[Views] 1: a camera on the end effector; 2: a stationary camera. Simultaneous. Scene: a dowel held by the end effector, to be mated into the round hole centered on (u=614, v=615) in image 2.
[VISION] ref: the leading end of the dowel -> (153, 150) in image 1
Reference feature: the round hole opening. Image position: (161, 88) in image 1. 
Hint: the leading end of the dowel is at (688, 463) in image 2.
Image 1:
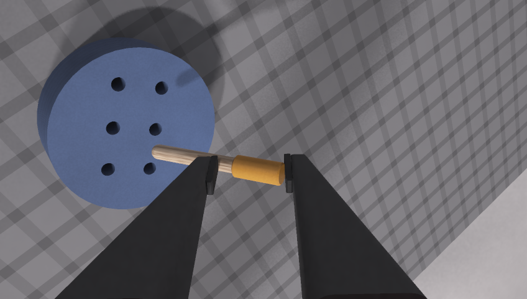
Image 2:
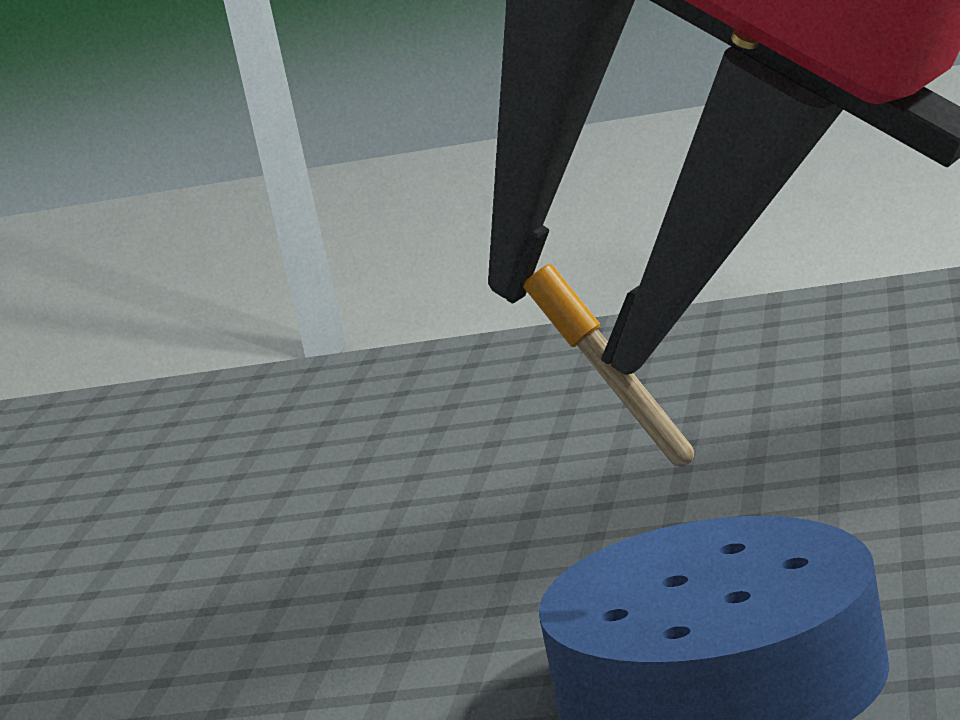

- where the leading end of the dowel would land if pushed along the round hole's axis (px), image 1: (127, 124)
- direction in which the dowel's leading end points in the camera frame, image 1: [-0.92, -0.15, 0.36]
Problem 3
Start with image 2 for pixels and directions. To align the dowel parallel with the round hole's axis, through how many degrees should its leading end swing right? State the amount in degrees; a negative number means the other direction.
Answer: -28
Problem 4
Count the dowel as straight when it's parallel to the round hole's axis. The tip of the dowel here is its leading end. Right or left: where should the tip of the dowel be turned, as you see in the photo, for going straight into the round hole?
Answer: left
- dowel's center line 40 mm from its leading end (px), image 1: (255, 169)
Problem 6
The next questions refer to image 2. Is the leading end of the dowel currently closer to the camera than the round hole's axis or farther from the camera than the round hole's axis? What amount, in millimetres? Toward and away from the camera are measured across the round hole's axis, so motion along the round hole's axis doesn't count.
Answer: farther, 1.5 mm
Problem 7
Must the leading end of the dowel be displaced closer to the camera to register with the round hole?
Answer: yes
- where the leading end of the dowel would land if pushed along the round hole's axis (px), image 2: (712, 595)
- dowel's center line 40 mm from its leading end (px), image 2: (565, 309)
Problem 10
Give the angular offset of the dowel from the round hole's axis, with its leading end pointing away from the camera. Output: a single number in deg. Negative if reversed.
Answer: -21
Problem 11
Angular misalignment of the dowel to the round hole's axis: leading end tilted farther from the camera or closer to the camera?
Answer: closer
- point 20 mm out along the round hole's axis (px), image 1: (181, 101)
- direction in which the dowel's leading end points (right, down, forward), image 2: [0.62, 0.78, -0.09]
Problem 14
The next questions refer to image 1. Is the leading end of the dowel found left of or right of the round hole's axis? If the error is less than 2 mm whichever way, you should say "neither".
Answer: left
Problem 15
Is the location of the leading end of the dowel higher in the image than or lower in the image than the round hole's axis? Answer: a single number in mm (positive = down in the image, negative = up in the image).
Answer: 12.8
